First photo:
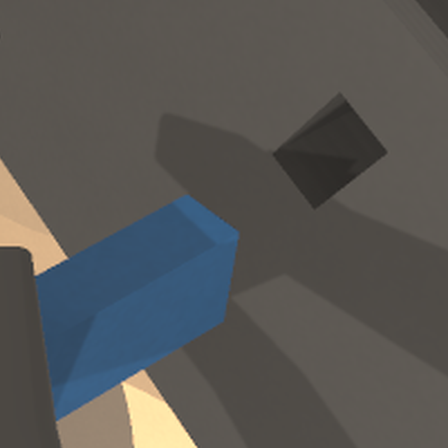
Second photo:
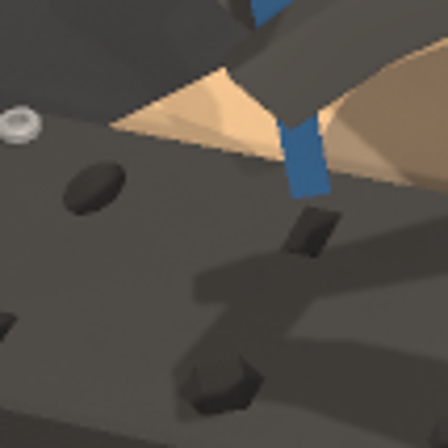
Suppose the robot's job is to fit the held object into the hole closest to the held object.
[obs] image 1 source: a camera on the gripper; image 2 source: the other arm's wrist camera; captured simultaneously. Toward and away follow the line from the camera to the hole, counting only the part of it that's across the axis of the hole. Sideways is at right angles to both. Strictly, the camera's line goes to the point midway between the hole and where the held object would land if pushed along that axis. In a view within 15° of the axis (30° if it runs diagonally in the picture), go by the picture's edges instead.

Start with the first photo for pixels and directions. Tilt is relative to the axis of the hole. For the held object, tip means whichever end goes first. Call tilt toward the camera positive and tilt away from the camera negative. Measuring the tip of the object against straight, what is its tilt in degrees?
+3°

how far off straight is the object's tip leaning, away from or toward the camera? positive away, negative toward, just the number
-3°

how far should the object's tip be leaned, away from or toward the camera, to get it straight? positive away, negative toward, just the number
+3°

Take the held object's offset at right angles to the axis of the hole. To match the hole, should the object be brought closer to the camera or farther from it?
Closer

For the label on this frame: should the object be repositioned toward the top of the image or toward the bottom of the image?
Top

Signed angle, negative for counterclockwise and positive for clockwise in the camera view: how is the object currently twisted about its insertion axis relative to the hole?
-28°

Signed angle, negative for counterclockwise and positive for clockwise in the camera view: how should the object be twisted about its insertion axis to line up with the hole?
28°

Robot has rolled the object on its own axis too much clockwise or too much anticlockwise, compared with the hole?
anticlockwise
